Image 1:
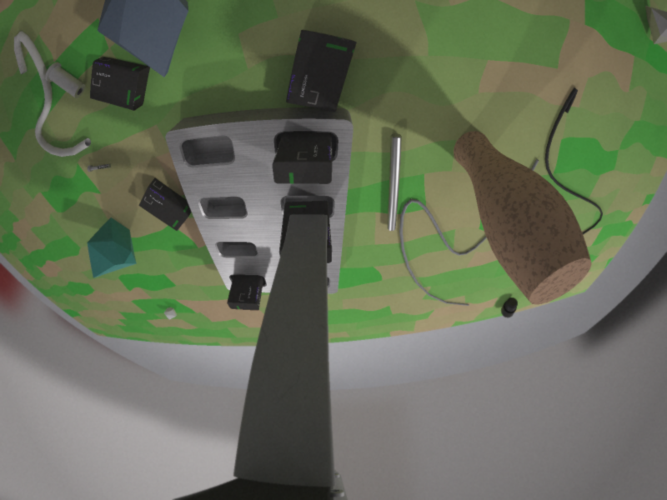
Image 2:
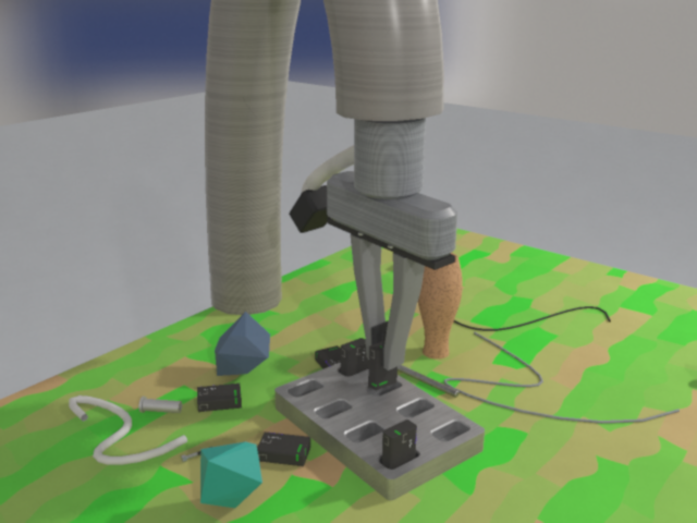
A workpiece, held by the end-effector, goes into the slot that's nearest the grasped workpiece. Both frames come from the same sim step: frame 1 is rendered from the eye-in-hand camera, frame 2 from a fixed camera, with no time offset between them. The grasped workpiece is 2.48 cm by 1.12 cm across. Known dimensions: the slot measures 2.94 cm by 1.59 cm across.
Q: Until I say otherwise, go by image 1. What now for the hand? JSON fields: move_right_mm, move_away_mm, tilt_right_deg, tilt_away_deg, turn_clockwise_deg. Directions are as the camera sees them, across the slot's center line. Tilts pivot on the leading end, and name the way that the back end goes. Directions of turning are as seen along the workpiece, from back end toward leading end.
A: {"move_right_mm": 0.5, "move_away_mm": 1.0, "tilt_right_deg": -2, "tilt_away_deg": 2, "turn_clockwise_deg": 2}
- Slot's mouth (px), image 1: [307, 207]
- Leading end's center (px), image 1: [306, 208]
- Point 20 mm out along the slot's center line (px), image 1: [305, 231]
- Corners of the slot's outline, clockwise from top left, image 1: [281, 196], [333, 197], [332, 217], [283, 217]
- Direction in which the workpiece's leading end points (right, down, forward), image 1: [-0.06, -0.74, 0.67]
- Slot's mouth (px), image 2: [383, 386]
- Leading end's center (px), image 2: [382, 383]
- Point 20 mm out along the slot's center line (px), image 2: [384, 366]
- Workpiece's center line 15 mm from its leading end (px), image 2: [383, 367]
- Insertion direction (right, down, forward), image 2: [0.00, 0.93, 0.38]
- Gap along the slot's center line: 3 mm
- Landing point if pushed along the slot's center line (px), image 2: [382, 386]
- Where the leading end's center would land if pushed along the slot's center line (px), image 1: [306, 206]
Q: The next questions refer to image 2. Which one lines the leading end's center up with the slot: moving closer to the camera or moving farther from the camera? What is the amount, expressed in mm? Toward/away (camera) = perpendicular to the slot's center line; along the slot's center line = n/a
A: Closer, 1 mm
